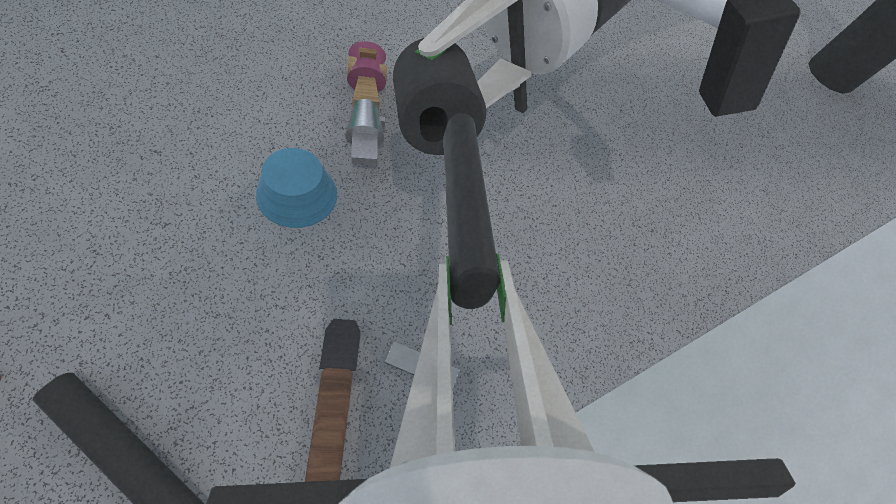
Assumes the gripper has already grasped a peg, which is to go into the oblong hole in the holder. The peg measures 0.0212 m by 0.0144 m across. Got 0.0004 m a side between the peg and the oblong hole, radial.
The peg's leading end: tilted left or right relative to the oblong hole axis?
Right
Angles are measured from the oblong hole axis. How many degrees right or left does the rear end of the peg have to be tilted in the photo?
5° right.
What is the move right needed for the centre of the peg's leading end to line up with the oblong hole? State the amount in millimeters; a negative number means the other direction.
-12.0
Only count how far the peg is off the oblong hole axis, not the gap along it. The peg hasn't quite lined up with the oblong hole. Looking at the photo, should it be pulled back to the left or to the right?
It should be pulled back to the left.
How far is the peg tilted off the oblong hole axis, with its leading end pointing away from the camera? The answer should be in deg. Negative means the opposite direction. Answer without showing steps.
8
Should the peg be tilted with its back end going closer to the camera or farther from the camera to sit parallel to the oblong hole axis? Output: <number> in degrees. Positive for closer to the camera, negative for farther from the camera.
-8
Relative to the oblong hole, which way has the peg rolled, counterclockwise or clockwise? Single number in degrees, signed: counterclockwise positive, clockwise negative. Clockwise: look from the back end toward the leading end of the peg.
-20
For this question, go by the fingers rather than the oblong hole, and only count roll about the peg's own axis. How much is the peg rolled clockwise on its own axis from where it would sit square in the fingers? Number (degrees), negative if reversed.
20
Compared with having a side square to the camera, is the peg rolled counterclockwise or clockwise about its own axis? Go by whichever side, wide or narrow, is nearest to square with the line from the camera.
Clockwise
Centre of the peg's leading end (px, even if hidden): (458, 131)
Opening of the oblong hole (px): (433, 125)
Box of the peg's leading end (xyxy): [445, 114, 472, 146]
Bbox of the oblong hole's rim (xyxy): [419, 106, 447, 142]
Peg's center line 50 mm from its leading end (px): (464, 185)
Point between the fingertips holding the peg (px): (472, 268)
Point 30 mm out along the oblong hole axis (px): (441, 159)
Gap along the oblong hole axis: 9.2 mm
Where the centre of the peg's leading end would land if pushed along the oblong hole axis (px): (456, 121)
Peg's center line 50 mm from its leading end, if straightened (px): (477, 195)
